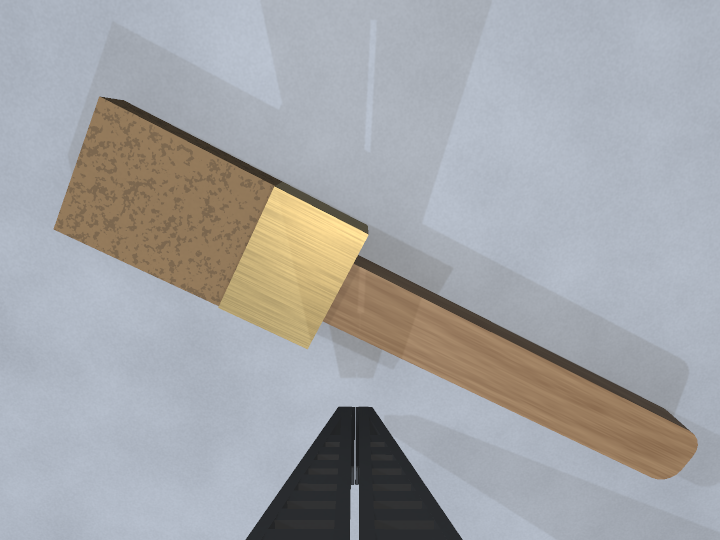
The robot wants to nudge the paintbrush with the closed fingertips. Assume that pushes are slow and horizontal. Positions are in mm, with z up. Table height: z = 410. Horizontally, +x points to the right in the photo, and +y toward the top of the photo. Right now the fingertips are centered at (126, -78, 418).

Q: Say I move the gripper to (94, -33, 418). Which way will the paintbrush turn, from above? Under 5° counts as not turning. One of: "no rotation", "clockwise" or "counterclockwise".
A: clockwise

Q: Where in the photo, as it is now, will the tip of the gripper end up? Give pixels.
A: (235, 265)

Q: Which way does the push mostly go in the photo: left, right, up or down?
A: up

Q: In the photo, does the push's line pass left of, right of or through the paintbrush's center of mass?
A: Left of it
